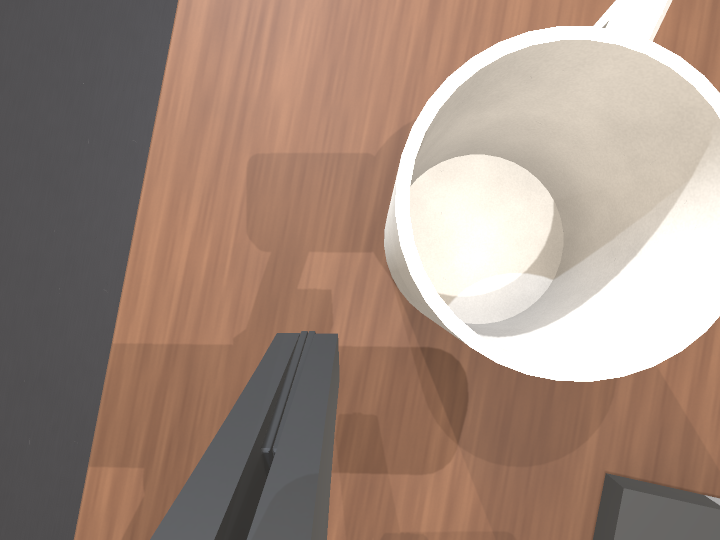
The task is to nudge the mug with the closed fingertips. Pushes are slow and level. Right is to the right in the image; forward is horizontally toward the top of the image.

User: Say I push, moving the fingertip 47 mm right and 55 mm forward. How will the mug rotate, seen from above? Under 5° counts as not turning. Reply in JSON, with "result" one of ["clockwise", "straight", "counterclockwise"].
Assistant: {"result": "clockwise"}
